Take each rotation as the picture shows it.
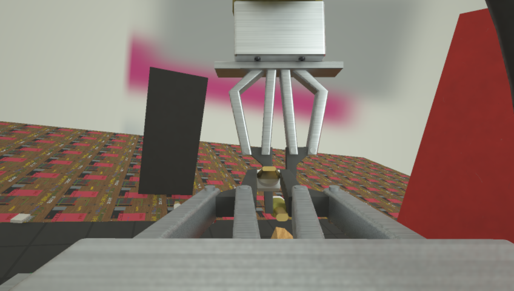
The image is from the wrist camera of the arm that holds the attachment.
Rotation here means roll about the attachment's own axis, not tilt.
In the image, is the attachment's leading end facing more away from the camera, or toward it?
Away
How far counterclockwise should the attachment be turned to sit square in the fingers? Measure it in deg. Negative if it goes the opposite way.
0
